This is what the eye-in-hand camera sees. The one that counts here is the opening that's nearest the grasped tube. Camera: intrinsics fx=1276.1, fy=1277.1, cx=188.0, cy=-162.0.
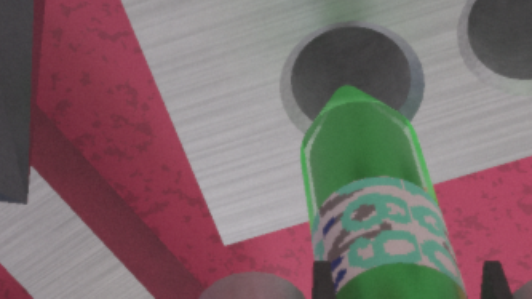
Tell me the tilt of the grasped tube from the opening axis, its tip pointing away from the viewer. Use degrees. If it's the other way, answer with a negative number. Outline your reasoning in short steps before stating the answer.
If it were straight, the grasped tube would be seen about 30° from end-on
It's seen about 31° from end-on
Its back end leans 31 - 30 = 1° away from the viewer, so its tip points toward the viewer
Answer: -1
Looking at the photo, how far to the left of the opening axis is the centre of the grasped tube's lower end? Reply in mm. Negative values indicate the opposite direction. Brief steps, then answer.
Tip at [347, 97], opening at [351, 86]
Gap along the axis ≈ 2.9 mm
Pushed straight in, it lands at [345, 87]
Its miss has a component of 6.6 px to the left
Scale that way ≈ 7.49 px/mm
Offset = 6.6 / 7.49 = 0.9 mm
Answer: +0.9
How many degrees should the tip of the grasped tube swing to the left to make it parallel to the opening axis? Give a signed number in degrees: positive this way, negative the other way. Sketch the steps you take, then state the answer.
Tip at [347, 97]
30 mm back along its center line: [379, 239]
If it were straight, that would be at [370, 236]
The difference has a component of 7.9 px to the right
At about 9.15 px/mm, that's 7.9 / 9.15 = 0.9 mm
Its back end leans asin(0.9 / 30) = 2° that way, so its tip points to the left
Answer: -2
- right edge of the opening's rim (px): [412, 76]
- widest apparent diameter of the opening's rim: 121 px
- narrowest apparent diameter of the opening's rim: 106 px
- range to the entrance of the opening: 17.6 cm
